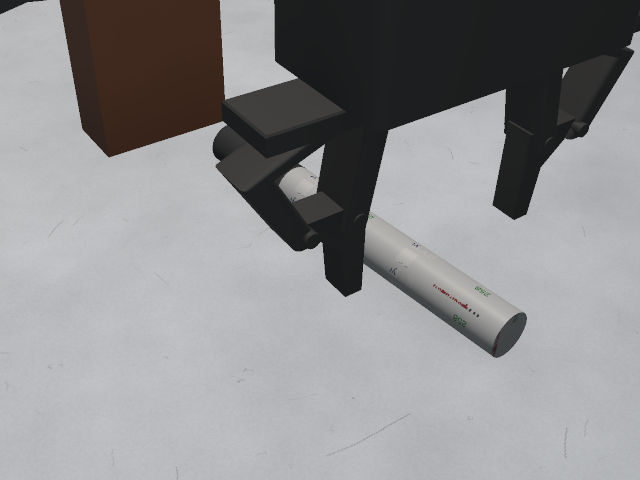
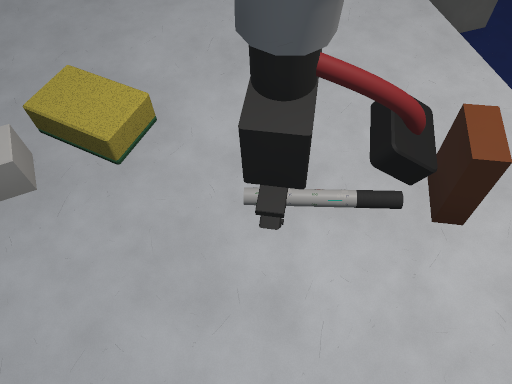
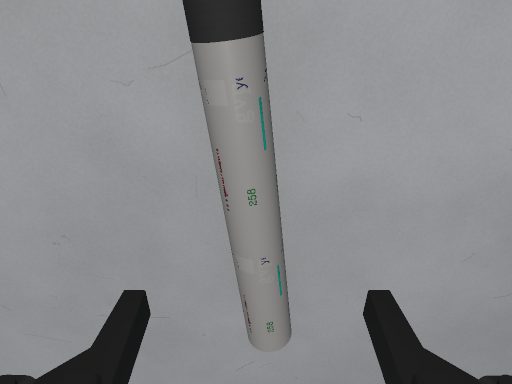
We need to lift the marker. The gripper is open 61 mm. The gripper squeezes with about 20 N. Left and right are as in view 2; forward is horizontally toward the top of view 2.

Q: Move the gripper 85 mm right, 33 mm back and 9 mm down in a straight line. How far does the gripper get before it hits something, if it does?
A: About 34 mm
